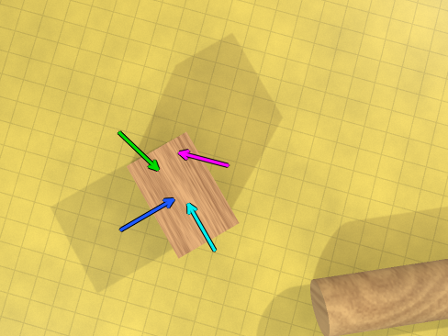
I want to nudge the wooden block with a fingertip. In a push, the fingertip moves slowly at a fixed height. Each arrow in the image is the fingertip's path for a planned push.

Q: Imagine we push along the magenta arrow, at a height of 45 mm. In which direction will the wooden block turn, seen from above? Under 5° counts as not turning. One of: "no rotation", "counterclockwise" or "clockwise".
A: counterclockwise
